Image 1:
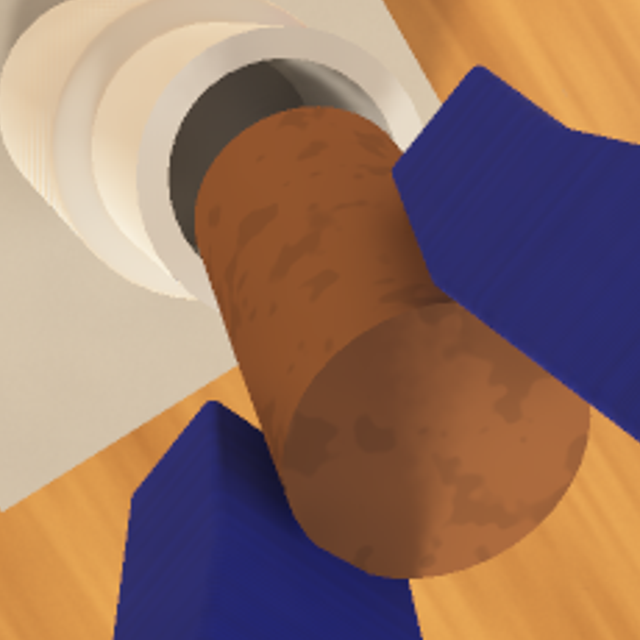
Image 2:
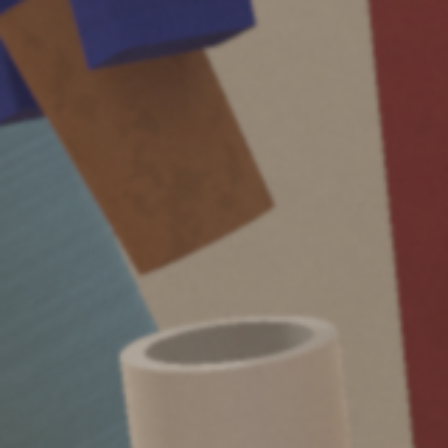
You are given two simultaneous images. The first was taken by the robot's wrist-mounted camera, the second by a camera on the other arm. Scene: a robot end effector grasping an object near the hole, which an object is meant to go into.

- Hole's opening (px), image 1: [284, 175]
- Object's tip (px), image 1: [304, 209]
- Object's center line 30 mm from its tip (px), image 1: [430, 429]
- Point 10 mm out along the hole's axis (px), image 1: [311, 186]
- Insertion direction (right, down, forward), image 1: [-0.16, 0.00, 0.99]
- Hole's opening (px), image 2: [229, 342]
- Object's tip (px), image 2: [207, 240]
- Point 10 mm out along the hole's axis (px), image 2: [218, 254]
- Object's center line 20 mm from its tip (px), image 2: [123, 77]
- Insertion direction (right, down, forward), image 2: [0.10, 0.97, 0.22]
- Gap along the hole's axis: 11.5 mm
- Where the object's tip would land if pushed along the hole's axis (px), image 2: [219, 340]
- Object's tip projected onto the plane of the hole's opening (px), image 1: [274, 195]

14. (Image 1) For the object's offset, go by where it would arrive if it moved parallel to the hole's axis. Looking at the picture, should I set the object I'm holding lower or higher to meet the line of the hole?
higher

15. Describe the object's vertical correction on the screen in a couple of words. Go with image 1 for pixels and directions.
Move it up

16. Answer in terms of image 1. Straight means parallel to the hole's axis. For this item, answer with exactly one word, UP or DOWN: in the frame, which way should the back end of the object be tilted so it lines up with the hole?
UP
